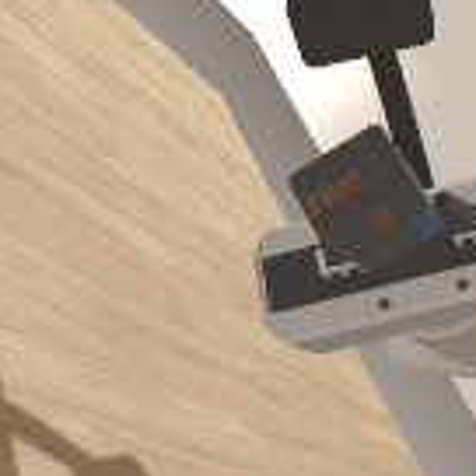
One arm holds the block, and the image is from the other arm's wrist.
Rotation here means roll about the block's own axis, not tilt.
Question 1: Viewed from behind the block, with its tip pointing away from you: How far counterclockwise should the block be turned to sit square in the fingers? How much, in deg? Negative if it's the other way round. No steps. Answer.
17
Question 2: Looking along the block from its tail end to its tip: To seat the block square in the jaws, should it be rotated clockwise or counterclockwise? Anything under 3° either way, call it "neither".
Counterclockwise
